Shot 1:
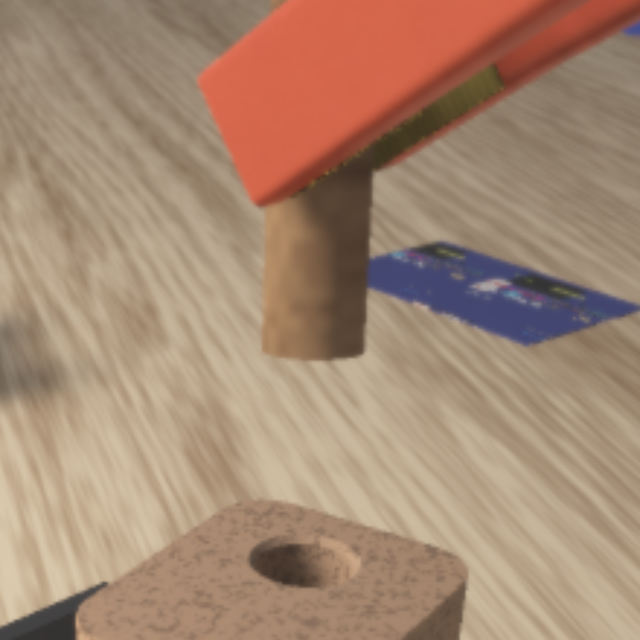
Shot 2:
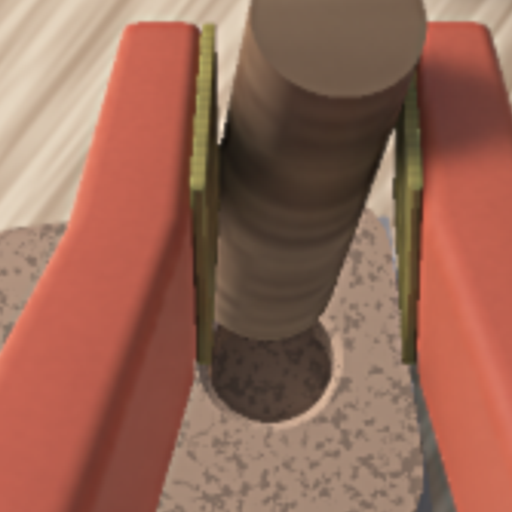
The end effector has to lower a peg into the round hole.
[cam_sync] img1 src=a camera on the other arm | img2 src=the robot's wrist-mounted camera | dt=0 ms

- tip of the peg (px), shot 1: (313,351)
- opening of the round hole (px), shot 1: (304,560)
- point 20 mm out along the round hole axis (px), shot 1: (314,417)
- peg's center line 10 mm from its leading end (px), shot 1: (316,266)
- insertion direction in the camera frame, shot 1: [-0.01, 0.85, 0.53]
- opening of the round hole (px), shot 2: (270,358)
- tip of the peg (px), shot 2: (264,274)
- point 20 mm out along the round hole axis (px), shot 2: (266,308)
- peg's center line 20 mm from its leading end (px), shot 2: (293,176)
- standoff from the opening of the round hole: 28.3 mm
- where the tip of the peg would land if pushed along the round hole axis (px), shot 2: (270,349)
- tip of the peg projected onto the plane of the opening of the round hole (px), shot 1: (299,558)
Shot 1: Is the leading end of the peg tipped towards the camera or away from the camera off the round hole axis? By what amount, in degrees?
10° towards
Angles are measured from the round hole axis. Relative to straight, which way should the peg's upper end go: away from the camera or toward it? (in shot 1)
Its upper end should go toward the camera.
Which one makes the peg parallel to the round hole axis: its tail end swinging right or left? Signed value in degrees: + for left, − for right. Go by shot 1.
-2
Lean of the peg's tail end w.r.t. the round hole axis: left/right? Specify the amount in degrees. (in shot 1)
2° left
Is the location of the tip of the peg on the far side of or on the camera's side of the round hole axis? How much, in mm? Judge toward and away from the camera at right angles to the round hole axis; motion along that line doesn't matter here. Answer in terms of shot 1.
0.5 mm to the far side
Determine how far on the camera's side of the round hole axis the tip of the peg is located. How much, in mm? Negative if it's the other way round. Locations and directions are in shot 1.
-0.5
